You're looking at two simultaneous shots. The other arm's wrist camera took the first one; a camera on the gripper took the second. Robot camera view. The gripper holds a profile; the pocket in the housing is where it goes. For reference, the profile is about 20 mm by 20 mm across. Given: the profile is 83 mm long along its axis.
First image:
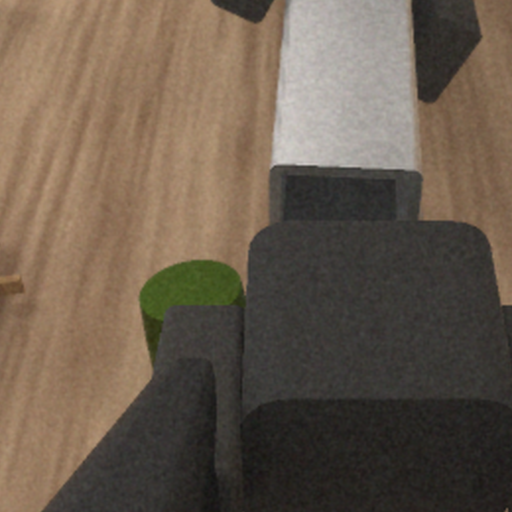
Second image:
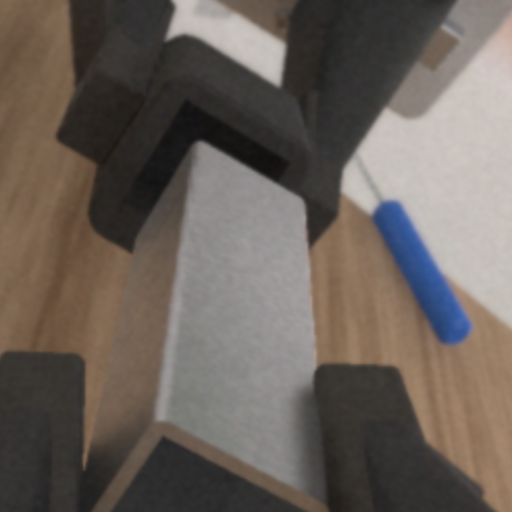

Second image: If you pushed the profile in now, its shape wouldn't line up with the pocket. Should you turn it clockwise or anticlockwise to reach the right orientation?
Turn it clockwise.
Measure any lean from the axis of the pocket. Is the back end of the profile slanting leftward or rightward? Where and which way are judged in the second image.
It slants leftward.
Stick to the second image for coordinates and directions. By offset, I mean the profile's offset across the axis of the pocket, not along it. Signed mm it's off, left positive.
-1.9 mm
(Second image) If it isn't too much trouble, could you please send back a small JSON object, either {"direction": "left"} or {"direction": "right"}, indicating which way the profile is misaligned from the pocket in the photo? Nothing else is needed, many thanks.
{"direction": "right"}
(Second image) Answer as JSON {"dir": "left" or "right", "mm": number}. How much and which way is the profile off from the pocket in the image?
{"dir": "right", "mm": 1.9}
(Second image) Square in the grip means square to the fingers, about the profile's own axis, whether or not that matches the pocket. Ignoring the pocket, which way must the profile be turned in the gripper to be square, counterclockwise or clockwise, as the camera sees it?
It must be turned counterclockwise in the gripper.
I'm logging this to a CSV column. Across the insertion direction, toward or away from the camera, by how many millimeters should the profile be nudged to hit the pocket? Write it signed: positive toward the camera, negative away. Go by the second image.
1.5
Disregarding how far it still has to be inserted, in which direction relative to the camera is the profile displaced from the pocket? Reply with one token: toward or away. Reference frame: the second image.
away
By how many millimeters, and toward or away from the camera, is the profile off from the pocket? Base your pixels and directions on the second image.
1.5 mm away from the camera.
